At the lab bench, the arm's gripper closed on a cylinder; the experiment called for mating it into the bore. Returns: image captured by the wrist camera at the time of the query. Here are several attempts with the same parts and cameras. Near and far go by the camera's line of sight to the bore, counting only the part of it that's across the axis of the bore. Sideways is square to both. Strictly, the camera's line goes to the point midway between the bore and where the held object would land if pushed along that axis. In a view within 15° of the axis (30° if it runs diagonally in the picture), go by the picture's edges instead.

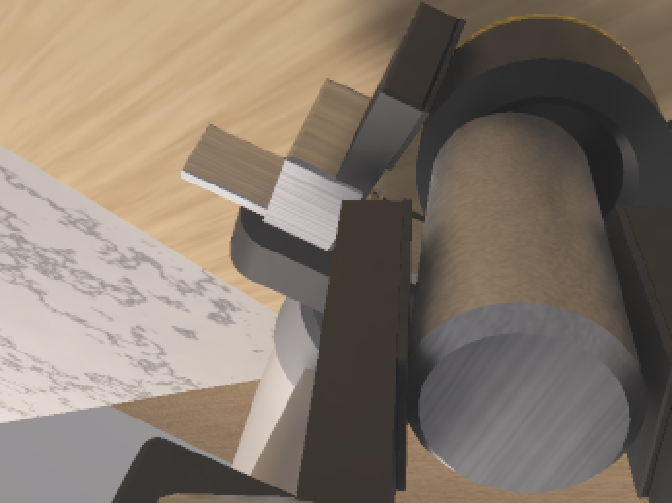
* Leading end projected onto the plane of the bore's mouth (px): (510, 174)

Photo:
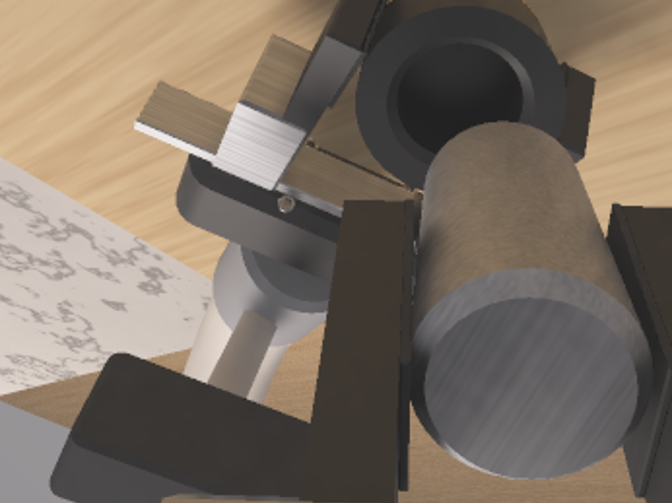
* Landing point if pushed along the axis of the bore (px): (487, 111)

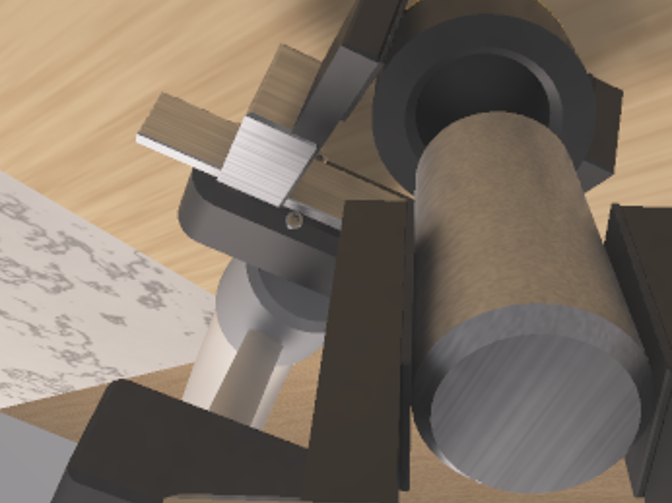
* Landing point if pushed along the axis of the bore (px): (483, 120)

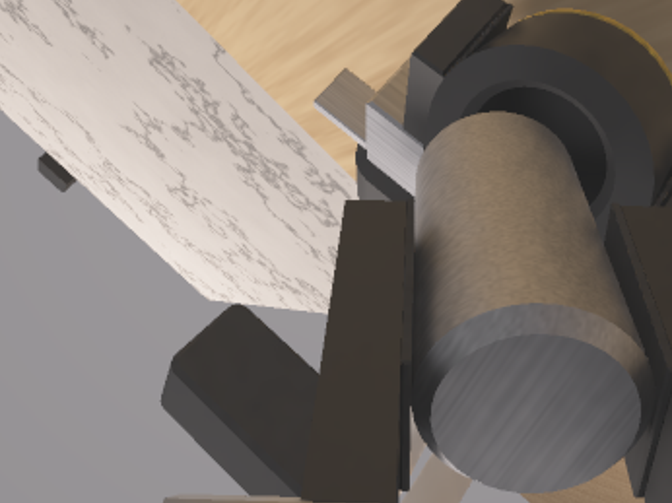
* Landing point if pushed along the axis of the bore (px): (523, 144)

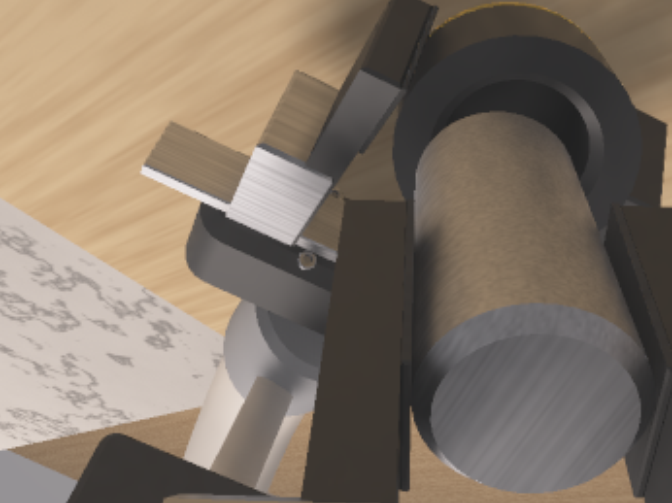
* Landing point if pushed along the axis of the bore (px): (490, 157)

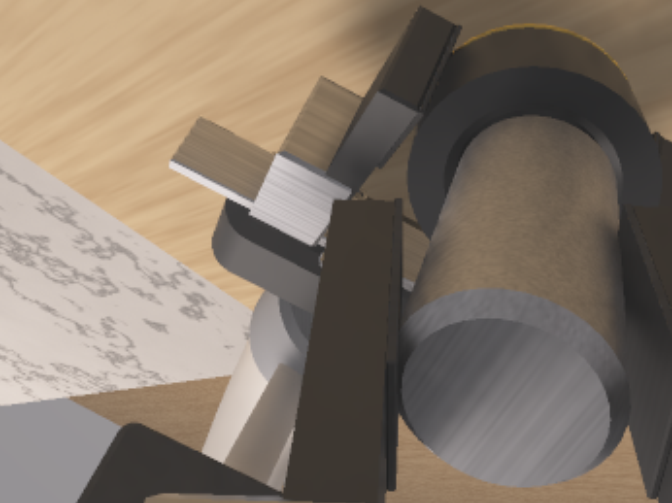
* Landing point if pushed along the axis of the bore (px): (534, 170)
